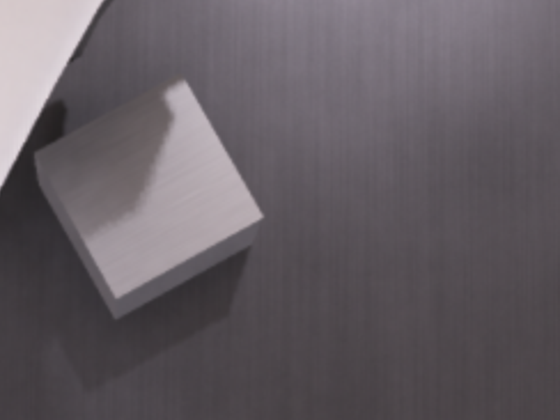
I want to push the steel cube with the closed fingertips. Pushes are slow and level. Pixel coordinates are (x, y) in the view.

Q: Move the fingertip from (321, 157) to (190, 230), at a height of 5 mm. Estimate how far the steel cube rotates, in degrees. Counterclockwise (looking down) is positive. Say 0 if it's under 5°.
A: -20
